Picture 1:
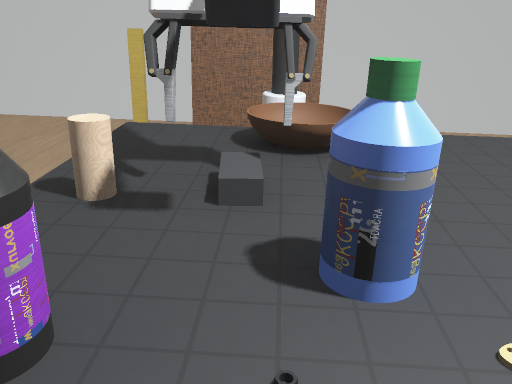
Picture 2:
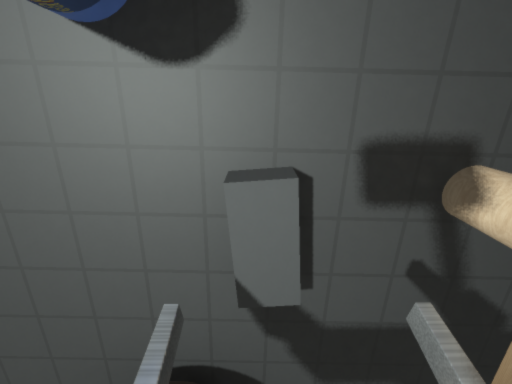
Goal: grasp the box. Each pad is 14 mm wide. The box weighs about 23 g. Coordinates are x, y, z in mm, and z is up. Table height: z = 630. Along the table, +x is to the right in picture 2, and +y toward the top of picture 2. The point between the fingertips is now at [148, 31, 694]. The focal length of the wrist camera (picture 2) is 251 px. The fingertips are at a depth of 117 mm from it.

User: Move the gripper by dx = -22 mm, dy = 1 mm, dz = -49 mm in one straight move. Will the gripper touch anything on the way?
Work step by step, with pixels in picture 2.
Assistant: Path of the gripper's tip: [295, 311] to [251, 251]
Height above the table: 64 mm to 15 mm
Nothing is in the way.
Answer: No.
